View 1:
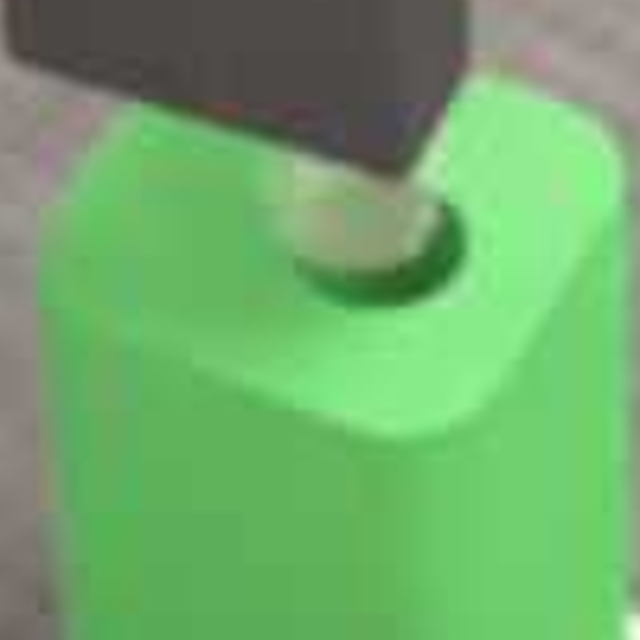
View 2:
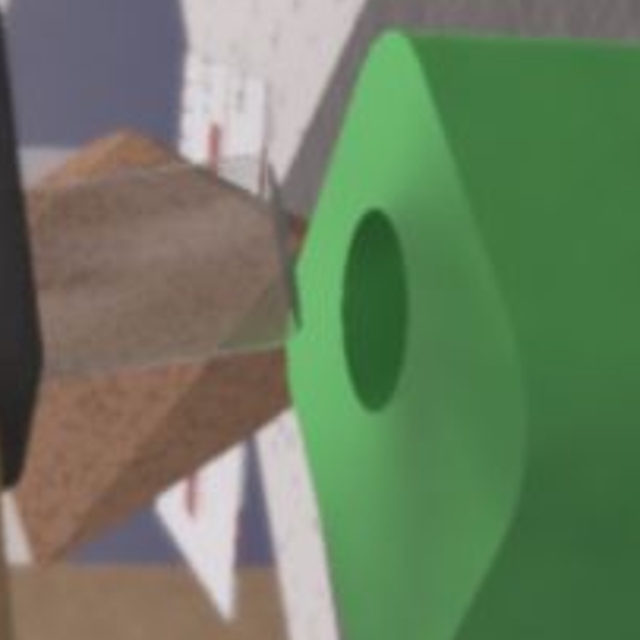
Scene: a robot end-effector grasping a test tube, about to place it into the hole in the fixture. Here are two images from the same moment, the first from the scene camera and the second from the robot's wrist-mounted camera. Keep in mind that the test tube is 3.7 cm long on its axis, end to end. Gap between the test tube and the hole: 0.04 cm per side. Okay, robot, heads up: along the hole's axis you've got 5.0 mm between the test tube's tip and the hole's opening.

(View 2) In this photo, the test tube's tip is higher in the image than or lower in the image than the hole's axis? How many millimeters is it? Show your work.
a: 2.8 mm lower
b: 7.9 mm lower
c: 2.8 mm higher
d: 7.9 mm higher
Tip at [284, 245], hole at [372, 310]
Gap along the axis ≈ 5.0 mm
Pushed straight in, it lands at [392, 249]
Its miss has a component of 60.9 px up in the image
Scale that way ≈ 21.87 px/mm
Offset = 60.9 / 21.87 = 2.8 mm
Answer: c
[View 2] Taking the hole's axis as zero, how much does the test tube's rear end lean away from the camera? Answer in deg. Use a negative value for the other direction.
+11
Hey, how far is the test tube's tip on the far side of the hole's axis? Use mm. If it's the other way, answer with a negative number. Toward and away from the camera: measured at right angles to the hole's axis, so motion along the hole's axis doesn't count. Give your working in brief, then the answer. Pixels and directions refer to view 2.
View 2: tip at [284, 245], hole at [372, 310]
View 1: tip at [347, 225], hole at [379, 242]
Let g be the gap along the axis, d the offset away from view 2's camera, and s the offset downward in view 2
s ≈ -2.8 mm
In view 2 it looks 3.9 mm out along the axis: 0.95 g + 0.32 d + 0.01 s = 3.9
In view 1 it looks -1.5 mm across the axis (right is positive): 0.95 d - 0.32 s = -1.5
Solving: g = 5.0 mm, d = -2.5 mm
Answer: -2.5
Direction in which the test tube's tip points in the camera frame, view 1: [-0.06, 0.93, 0.35]
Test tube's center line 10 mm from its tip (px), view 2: [65, 280]
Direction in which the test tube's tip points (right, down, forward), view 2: [0.98, -0.17, -0.09]
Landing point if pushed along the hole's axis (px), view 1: [351, 293]
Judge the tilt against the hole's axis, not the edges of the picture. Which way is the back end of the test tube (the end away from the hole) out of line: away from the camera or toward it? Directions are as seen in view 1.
Away from the camera
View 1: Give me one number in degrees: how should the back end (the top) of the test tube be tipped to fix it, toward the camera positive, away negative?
+14°
